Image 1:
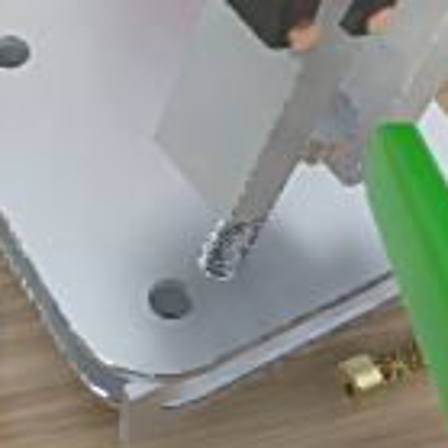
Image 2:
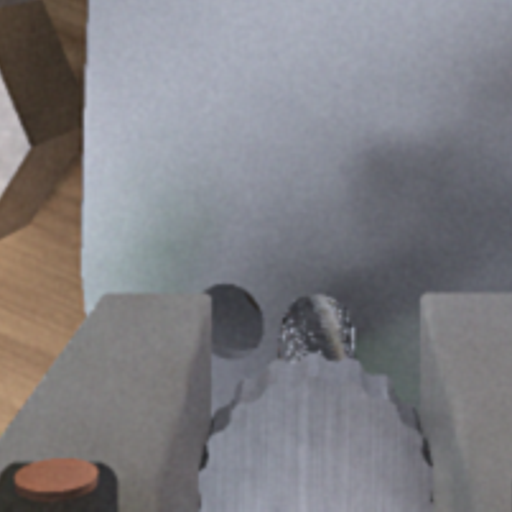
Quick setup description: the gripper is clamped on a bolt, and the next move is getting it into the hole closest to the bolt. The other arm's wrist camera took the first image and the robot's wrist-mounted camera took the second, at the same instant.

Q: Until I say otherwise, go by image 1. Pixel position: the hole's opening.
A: [170, 298]
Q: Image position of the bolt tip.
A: [217, 264]
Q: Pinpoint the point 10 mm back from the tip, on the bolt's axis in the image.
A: [236, 230]
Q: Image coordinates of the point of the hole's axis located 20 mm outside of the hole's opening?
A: [179, 245]
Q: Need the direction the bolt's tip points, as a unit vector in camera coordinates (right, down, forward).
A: [-0.27, 0.71, 0.65]
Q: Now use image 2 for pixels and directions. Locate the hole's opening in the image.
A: [228, 321]
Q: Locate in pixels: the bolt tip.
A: [316, 328]
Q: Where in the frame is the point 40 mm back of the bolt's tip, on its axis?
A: [316, 481]
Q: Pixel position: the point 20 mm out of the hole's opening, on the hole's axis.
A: [149, 387]
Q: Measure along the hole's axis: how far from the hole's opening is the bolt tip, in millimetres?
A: 1 mm
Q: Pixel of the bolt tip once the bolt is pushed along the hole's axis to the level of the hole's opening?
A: [320, 324]
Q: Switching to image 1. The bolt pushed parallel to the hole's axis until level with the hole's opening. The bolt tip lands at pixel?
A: [216, 268]
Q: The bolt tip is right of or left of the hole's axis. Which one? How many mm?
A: Right, 7 mm
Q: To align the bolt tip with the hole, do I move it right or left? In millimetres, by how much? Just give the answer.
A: Left, 7 mm
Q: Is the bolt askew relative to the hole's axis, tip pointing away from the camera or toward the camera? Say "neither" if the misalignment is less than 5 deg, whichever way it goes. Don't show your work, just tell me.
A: Toward
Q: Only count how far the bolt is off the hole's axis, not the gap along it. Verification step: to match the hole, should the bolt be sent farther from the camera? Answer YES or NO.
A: NO
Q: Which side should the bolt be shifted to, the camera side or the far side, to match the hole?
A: The camera side, 8 mm.
